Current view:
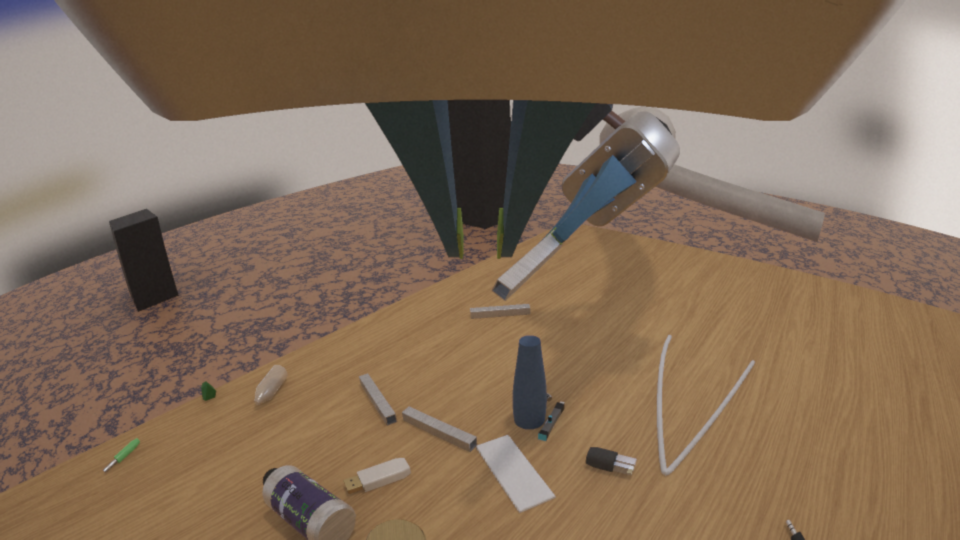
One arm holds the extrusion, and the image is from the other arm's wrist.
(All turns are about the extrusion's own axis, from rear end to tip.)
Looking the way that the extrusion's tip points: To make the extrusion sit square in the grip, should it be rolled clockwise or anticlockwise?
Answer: Anticlockwise
